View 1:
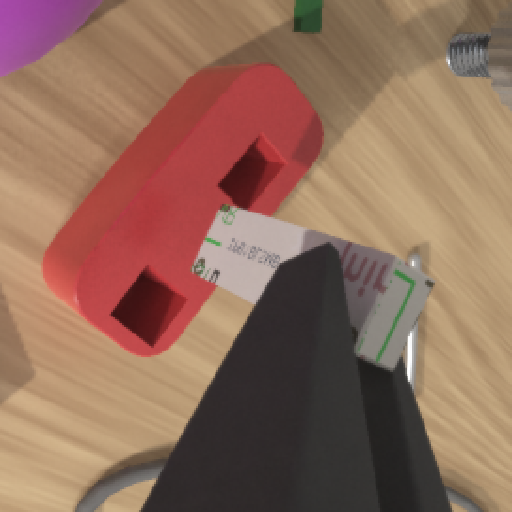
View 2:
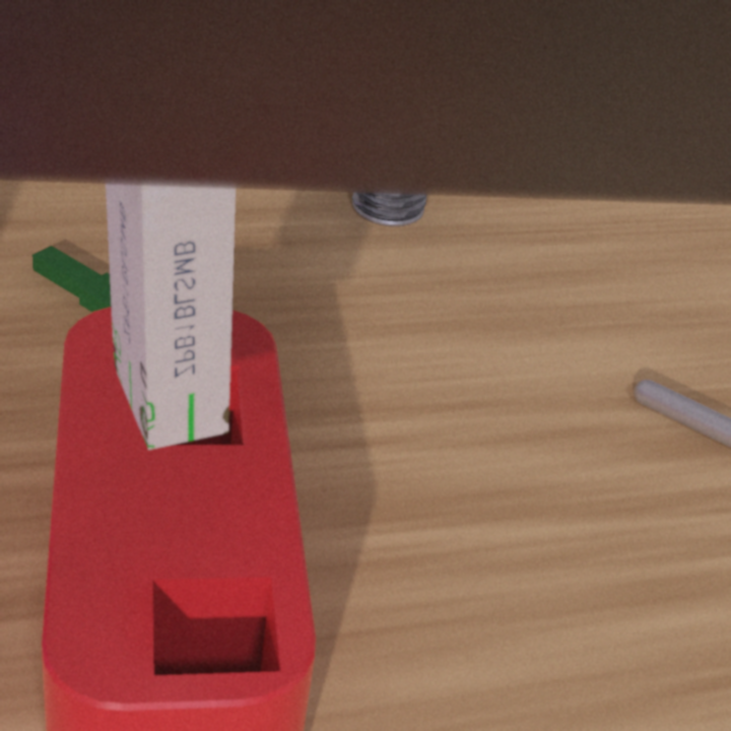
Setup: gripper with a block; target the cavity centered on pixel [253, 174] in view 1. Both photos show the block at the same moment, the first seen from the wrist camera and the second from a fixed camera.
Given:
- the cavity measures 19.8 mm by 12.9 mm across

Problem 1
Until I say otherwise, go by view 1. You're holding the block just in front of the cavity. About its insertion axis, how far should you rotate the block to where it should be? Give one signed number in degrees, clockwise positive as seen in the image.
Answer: +15°
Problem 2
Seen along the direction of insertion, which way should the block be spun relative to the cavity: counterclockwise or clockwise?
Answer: It should be spun clockwise.
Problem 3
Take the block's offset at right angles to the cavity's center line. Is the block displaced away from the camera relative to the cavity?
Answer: No
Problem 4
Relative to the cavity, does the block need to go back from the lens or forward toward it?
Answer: Back from the lens, 18.3 mm.
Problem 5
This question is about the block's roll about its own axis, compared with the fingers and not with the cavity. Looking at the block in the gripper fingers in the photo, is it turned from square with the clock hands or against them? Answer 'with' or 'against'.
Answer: against
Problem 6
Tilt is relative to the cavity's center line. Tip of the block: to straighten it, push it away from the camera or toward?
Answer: Toward
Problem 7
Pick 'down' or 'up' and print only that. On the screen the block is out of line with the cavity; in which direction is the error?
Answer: down
